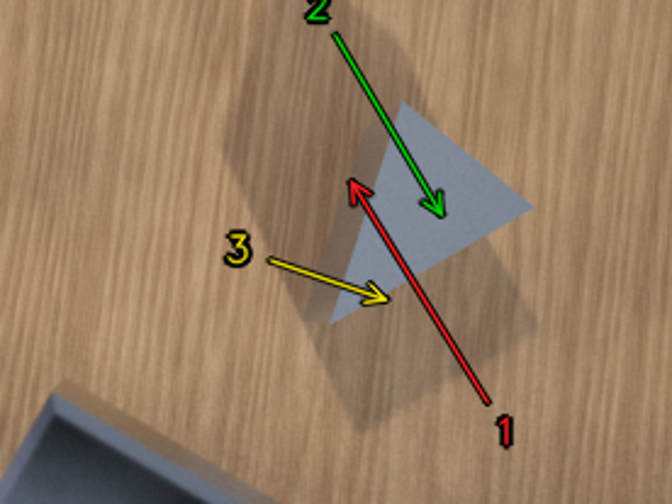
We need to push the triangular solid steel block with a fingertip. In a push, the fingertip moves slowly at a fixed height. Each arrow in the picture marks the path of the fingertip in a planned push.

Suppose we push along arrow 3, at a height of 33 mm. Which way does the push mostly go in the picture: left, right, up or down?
right

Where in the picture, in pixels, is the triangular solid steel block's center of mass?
(400, 217)

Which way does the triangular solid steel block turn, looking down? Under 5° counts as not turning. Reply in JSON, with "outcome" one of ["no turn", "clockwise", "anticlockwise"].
{"outcome": "anticlockwise"}
